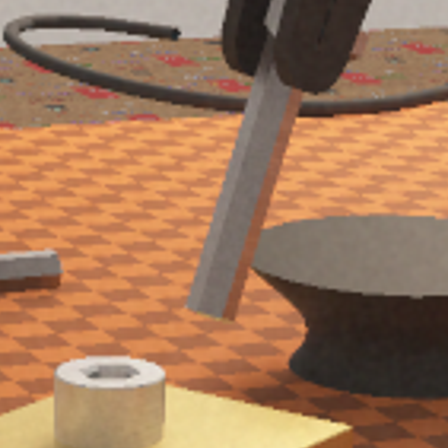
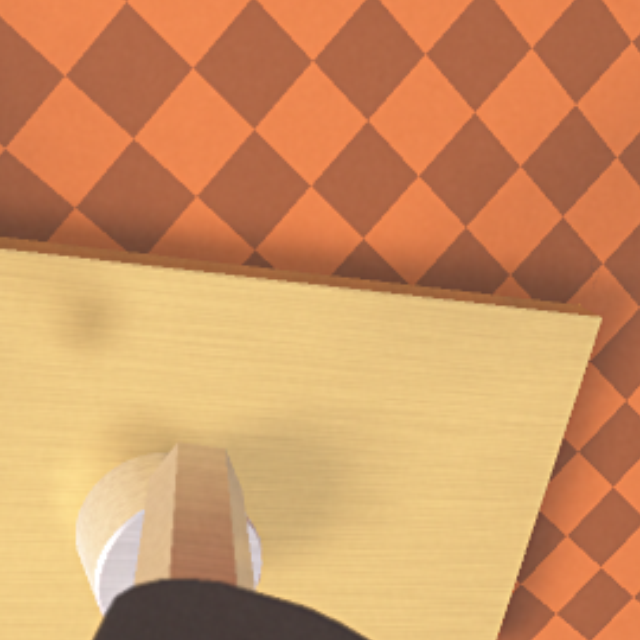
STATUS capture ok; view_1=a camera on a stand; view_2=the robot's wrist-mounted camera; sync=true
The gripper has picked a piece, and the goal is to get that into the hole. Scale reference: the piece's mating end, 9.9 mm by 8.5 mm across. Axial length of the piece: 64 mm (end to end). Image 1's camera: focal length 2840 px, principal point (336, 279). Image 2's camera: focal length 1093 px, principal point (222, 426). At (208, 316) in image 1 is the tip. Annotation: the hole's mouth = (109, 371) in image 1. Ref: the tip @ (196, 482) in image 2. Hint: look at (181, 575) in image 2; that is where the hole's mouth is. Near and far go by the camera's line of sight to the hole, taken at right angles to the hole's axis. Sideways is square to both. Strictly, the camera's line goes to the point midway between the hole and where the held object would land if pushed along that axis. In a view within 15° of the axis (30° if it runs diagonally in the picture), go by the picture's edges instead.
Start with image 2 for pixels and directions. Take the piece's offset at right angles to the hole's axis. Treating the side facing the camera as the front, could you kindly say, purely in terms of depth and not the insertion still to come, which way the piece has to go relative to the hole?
Toward the back
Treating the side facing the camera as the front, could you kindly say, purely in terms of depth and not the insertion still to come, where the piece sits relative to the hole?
In front of it
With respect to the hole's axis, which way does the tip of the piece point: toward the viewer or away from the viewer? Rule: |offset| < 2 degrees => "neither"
away
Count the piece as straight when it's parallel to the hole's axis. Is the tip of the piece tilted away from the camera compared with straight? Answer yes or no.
yes
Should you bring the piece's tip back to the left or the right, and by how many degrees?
The left, 10.4°
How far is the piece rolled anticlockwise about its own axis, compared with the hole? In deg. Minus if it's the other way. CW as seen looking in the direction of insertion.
1.6
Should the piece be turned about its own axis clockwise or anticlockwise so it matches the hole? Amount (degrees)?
clockwise, 1.6 degrees
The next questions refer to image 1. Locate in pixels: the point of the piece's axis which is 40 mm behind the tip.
(269, 117)
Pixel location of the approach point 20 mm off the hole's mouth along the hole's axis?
(111, 272)
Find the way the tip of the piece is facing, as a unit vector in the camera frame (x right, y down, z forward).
[-0.29, 0.96, 0.04]
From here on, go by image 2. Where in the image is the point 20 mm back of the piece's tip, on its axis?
(195, 551)
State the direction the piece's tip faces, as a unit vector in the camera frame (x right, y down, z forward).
[-0.02, -0.25, 0.97]
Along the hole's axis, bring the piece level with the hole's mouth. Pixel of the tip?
(163, 431)
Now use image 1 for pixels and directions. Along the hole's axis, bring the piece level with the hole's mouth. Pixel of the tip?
(207, 382)
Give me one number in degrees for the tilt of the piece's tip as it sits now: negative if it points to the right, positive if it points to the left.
+15.8°
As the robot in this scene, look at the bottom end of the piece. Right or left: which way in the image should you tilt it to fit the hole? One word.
right
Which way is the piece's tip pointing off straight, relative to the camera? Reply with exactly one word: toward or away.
toward
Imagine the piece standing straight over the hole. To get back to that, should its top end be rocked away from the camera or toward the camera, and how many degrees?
Toward the camera, 11.1 degrees.
